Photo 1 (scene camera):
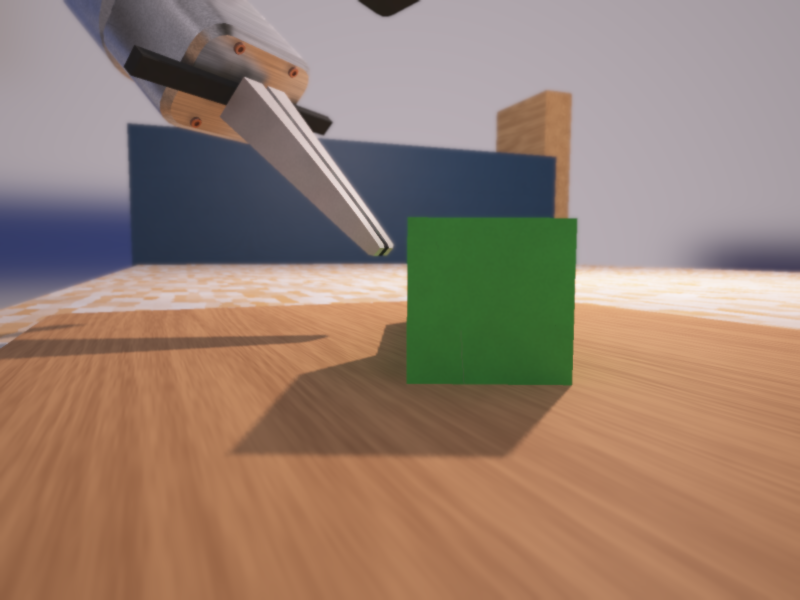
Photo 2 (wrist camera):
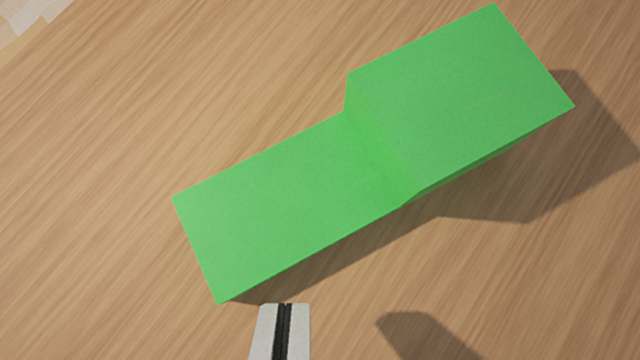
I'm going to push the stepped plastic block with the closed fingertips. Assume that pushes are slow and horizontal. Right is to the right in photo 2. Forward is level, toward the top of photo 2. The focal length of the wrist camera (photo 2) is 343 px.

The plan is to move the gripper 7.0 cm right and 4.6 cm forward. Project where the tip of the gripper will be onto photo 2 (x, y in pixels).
[530, 141]

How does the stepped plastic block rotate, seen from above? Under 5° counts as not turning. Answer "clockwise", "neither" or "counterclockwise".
neither
